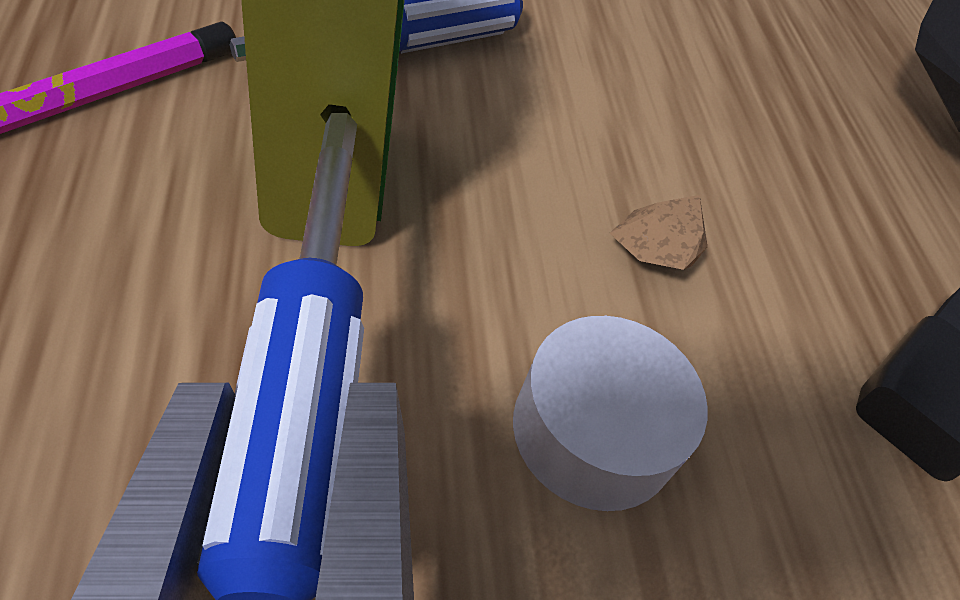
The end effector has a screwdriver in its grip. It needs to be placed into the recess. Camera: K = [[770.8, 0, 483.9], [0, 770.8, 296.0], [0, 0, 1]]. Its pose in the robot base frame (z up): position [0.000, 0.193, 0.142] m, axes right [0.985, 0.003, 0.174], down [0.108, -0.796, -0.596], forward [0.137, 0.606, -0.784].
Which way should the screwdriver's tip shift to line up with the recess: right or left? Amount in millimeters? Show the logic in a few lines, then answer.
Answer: Leading end at [341, 122], recess at [337, 116]
Gap along the axis ≈ 3.0 mm
Pushed straight in, it lands at [343, 112]
Its miss has a component of 5.6 px right
Scale that way ≈ 5.27 px/mm
Offset = 5.6 / 5.27 = 1.1 mm
=> Left, 1.1 mm

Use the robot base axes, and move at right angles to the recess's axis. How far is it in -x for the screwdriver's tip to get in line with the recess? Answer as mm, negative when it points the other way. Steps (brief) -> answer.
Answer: Move right ≈ -1.1 mm, along [0.99, 0.00, -0.10]
Move away from the camera ≈ 1.4 mm, along [-0.10, 0.00, -0.99]
x: -1.1 × 0.99 + 1.4 × -0.1 = -1.2 mm
=> 1.2

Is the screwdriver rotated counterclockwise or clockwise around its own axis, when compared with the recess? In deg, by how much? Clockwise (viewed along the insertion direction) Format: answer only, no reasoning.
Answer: Counterclockwise, 10°

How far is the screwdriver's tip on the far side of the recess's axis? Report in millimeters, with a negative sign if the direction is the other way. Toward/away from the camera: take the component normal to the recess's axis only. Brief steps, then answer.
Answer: Leading end at [341, 122], recess at [337, 116]
Gap along the axis ≈ 3.0 mm
Pushed straight in, it lands at [343, 112]
Its miss has a component of 5.4 px towards the camera
Scale that way ≈ 3.97 px/mm
Offset = 5.4 / 3.97 = 1.4 mm
=> -1.4

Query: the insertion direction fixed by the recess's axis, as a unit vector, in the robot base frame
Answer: [0.00, 1.00, 0.00]

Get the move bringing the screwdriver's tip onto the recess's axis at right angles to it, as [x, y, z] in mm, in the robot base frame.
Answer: [-1.2, 0.0, -1.2]

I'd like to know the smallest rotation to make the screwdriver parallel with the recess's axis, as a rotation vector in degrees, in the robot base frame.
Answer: [0, 0, 0]

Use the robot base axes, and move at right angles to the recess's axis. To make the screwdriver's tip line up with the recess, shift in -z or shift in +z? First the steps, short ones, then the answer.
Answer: Move right ≈ -1.1 mm, along [0.99, 0.00, -0.10]
Move away from the camera ≈ 1.4 mm, along [-0.10, 0.00, -0.99]
z: -1.1 × -0.1 + 1.4 × -0.99 = -1.3 mm
=> -z

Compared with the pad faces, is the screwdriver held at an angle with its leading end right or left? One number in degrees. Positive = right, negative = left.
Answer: 0

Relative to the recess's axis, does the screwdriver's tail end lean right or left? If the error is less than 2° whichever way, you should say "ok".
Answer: ok
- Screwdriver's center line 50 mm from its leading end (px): [304, 338]
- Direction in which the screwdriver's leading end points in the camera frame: [0.00, -0.80, 0.61]
